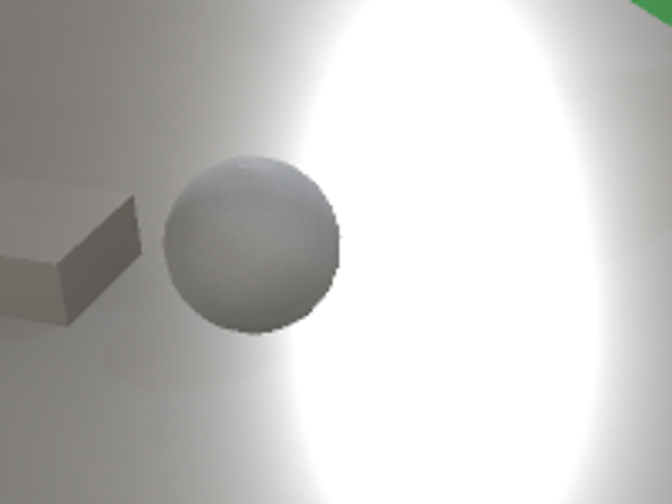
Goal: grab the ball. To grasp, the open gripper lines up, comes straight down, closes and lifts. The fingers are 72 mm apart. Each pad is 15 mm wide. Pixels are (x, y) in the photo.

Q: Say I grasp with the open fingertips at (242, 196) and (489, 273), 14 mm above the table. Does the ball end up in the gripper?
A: No.
